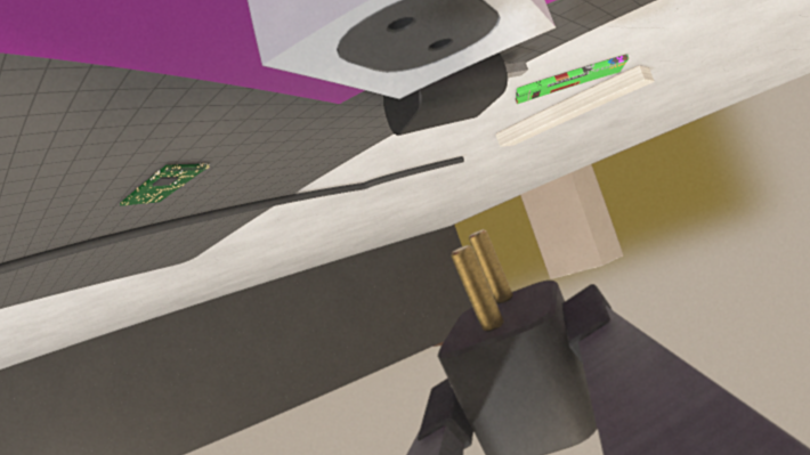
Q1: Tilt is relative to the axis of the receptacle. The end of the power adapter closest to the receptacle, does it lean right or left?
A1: It leans left.
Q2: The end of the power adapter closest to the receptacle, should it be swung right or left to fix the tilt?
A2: It should be swung right.
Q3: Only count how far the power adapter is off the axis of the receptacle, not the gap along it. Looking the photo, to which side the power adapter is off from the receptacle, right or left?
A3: Left
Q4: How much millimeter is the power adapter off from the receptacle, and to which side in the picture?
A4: 4 mm to the left
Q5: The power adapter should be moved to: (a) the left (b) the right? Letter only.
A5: b
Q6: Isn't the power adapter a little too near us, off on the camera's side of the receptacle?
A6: No
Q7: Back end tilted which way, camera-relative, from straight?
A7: Away from the camera.
